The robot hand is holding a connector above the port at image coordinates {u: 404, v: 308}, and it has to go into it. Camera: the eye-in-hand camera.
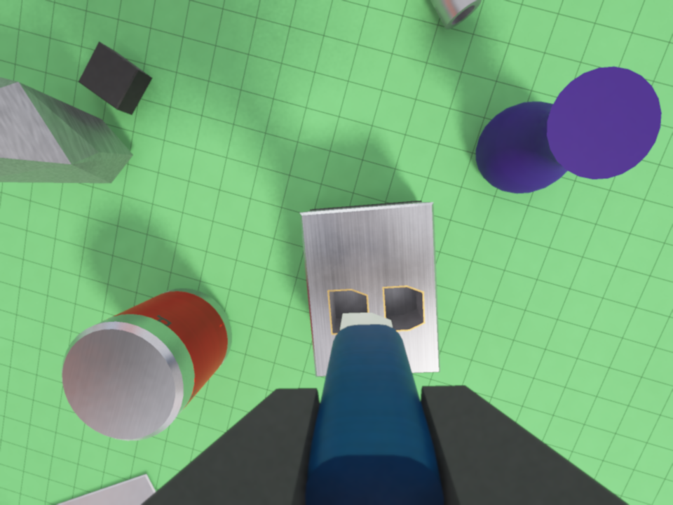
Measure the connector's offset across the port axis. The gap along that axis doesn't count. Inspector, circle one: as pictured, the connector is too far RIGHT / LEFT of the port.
Left

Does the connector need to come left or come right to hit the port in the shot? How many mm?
Right, 13.5 mm

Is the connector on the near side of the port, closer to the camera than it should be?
Yes

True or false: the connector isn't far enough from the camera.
True
